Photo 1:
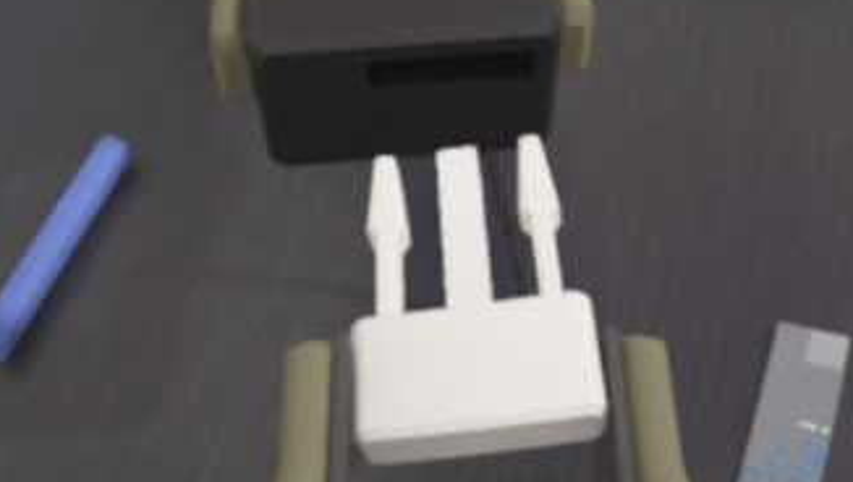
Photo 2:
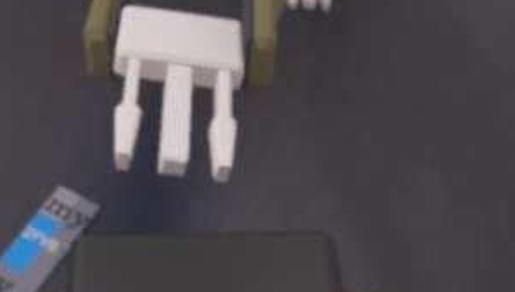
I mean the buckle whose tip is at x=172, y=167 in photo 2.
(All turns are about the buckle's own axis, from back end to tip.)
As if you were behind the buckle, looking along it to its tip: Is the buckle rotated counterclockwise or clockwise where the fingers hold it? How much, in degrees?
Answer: 8.6° counterclockwise
